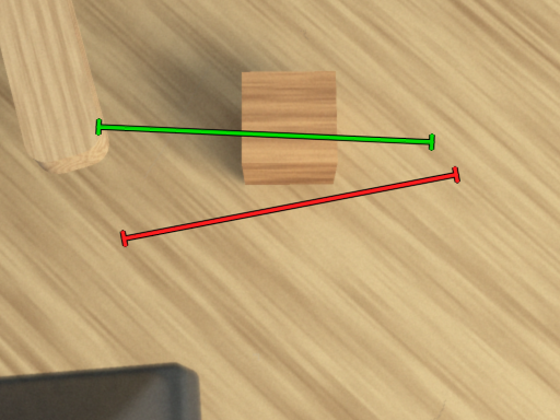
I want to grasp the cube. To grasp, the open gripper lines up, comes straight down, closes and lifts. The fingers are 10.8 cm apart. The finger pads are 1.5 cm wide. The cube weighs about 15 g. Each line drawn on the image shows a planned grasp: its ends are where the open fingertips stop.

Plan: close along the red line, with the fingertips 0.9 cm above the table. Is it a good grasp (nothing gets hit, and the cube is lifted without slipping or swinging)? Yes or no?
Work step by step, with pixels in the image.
Open fingertips: (124, 238) and (456, 174)
Way in: clear.
The fingers overlap it by 2.0 cm from their tips.
They meet a corner or a slope.
That's too steep for friction to hold.
Answer: No
